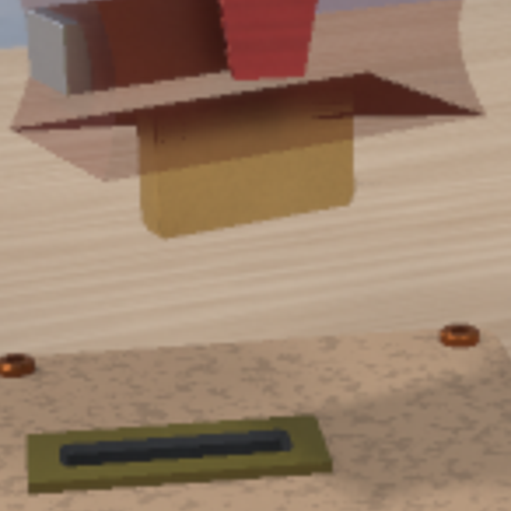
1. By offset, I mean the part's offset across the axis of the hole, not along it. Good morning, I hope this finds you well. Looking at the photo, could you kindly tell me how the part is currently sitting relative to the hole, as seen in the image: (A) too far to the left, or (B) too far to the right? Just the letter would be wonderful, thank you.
B
